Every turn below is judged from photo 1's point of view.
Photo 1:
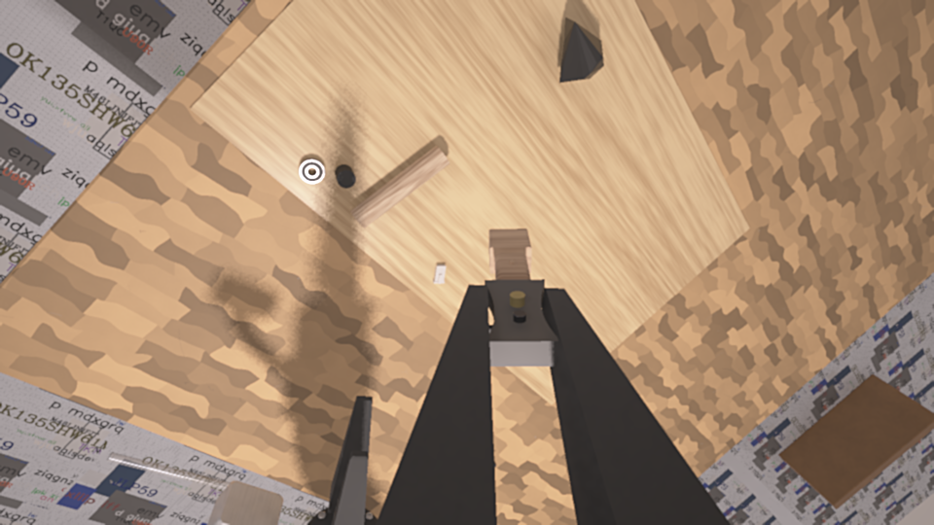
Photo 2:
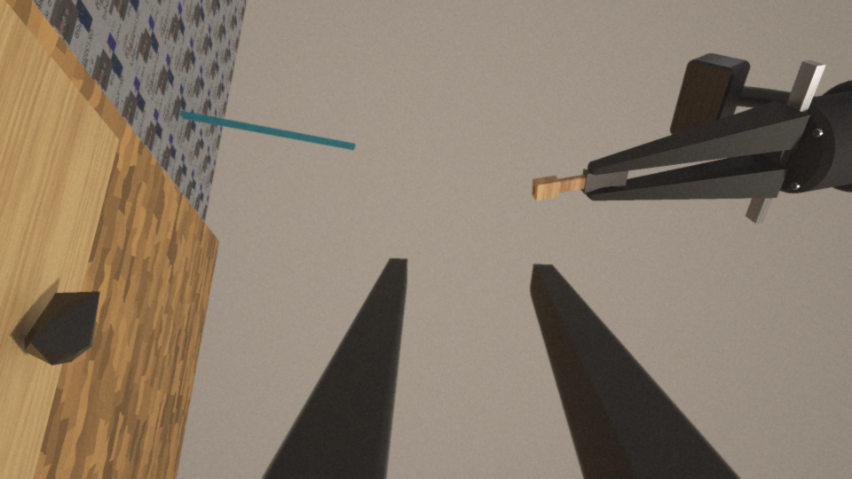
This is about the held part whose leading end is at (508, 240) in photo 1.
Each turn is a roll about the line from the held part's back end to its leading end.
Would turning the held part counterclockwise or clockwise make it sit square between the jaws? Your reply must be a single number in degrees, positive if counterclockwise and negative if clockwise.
-3.2
